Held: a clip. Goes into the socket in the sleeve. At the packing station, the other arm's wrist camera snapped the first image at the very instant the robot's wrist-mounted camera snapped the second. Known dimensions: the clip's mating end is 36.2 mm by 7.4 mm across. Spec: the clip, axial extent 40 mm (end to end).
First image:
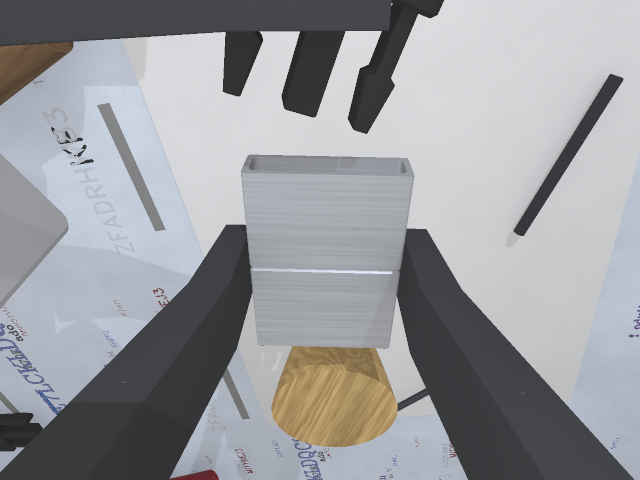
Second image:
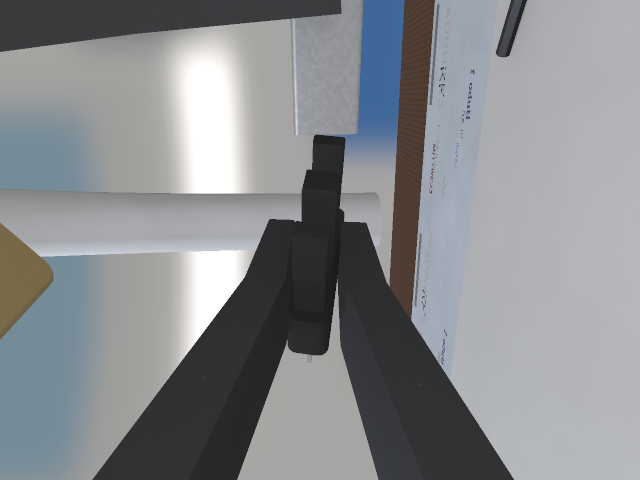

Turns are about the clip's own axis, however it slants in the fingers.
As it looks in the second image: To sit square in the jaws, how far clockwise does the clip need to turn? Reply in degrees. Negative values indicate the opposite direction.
-6.0

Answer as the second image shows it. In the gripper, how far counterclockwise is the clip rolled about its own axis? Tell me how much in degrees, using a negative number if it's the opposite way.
-6.0
